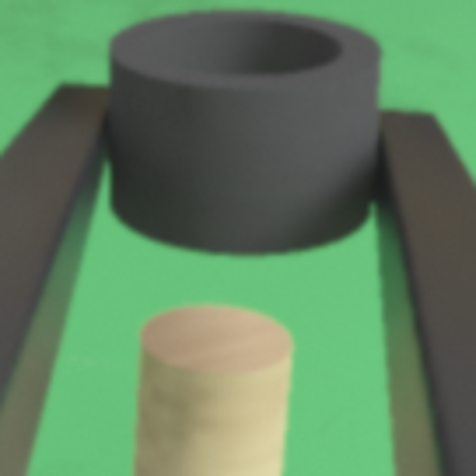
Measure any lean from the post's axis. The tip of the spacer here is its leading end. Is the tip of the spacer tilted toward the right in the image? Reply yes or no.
yes

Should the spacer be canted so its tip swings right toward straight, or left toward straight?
Left

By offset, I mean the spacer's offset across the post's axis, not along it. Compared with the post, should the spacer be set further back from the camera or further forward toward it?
Further back

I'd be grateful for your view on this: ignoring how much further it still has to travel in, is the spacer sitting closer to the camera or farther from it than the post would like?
closer

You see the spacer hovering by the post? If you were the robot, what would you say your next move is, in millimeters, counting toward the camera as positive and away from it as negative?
-5.5 mm

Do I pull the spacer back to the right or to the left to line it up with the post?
left
